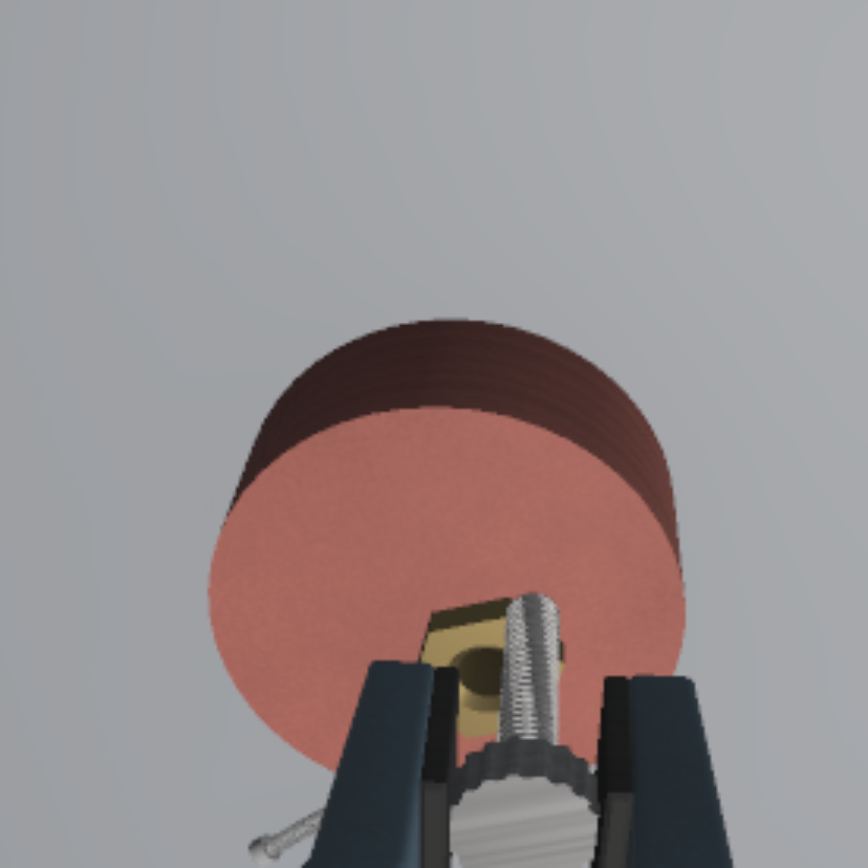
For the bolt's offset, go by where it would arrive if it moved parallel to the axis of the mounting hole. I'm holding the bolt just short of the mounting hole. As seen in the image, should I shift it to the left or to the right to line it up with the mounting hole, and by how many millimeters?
To the left, 4.8 mm
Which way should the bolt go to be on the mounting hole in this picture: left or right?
left
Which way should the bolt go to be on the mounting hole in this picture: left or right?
left
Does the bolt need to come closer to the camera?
No.
